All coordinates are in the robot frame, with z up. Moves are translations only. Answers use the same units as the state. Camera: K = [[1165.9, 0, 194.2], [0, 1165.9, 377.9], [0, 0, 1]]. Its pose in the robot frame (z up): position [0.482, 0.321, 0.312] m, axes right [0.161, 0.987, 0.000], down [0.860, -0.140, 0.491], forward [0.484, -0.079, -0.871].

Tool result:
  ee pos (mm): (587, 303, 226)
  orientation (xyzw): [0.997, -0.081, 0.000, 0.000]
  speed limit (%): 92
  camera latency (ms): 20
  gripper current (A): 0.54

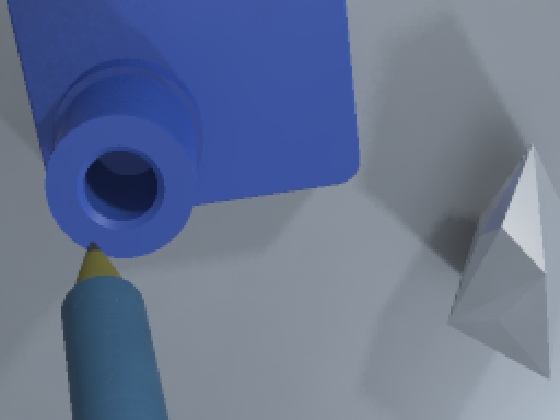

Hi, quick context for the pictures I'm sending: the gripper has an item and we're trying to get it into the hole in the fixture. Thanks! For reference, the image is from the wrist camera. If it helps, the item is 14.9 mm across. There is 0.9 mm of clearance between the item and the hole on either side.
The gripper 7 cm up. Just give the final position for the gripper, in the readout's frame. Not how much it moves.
(587, 303, 296)

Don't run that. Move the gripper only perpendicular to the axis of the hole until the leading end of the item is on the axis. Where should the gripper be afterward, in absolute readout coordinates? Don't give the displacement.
(591, 305, 226)
